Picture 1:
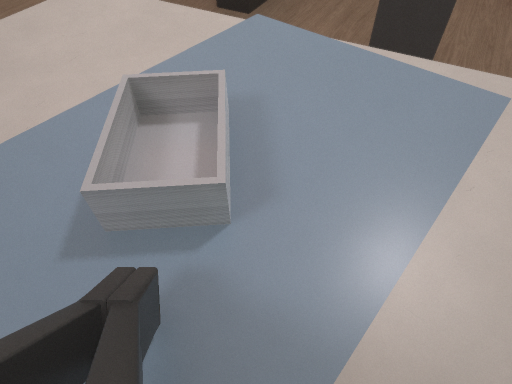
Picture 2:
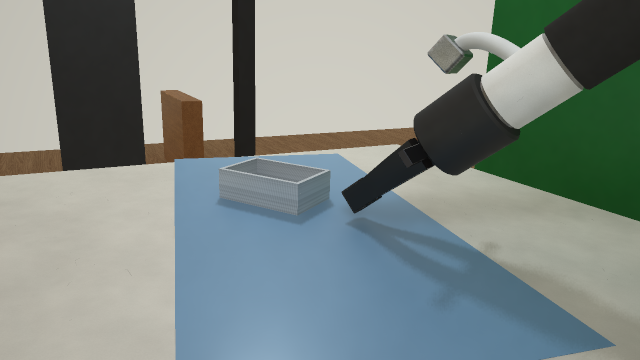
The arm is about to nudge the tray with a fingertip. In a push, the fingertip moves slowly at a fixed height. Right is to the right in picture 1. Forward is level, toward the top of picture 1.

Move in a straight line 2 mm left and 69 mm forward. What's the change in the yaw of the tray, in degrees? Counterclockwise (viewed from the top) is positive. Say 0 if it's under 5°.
0
